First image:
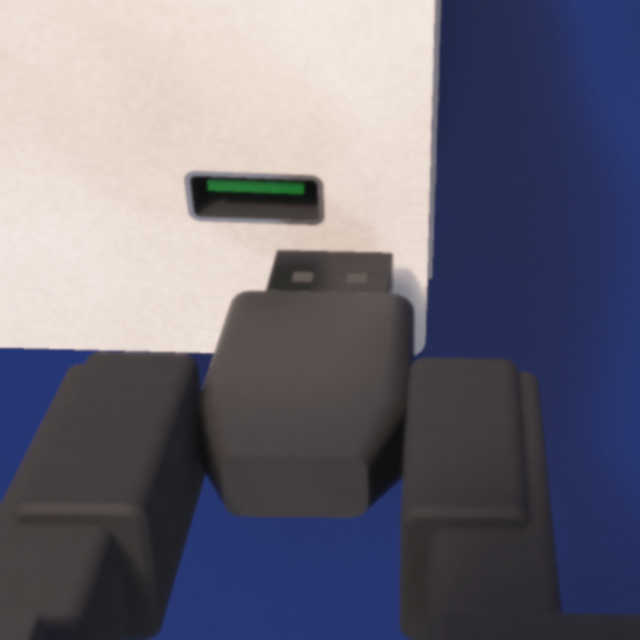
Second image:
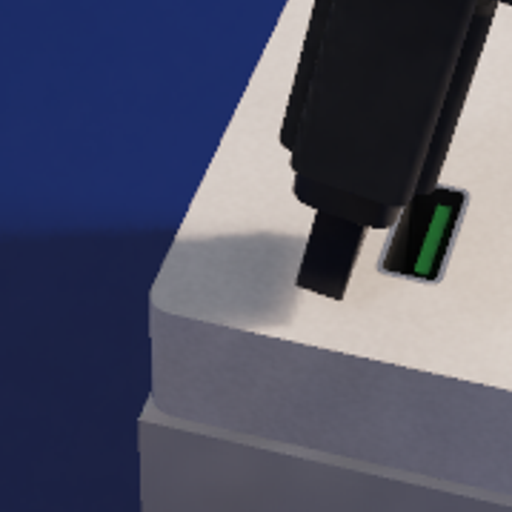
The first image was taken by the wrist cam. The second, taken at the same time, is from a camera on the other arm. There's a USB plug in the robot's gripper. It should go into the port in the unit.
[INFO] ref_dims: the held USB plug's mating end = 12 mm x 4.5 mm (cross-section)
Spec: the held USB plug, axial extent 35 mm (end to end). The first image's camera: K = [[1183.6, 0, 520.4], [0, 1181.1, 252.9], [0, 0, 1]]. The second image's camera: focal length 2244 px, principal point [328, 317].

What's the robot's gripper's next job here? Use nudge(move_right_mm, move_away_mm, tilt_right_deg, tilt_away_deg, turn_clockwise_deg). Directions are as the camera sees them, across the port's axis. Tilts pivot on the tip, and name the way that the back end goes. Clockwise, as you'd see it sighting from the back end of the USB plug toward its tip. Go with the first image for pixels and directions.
nudge(-9.2, -5.1, 2, 10, 1)
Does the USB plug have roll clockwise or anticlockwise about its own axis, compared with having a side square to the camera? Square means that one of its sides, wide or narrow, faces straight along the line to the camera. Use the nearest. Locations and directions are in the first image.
anticlockwise
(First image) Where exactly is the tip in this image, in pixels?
[335, 268]
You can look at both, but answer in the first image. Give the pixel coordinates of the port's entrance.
[255, 198]
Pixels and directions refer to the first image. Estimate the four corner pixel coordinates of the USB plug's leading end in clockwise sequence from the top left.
[276, 248], [393, 251], [393, 288], [278, 285]
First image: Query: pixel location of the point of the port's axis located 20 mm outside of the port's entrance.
[224, 331]
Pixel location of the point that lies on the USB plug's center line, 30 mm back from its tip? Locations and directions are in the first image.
[302, 450]
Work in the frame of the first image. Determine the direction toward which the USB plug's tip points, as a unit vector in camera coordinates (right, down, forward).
[-0.05, -0.49, 0.87]
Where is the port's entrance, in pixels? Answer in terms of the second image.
[424, 231]
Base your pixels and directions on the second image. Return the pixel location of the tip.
[334, 251]
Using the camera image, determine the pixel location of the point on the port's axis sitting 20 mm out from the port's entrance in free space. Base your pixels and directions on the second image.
[440, 64]
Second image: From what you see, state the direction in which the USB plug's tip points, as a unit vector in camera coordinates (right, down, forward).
[-0.20, 0.66, 0.72]
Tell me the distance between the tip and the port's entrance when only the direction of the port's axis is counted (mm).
2.8 mm
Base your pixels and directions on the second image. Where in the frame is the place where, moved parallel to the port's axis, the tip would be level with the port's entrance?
[333, 273]
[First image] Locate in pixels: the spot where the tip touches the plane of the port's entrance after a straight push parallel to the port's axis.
[337, 251]
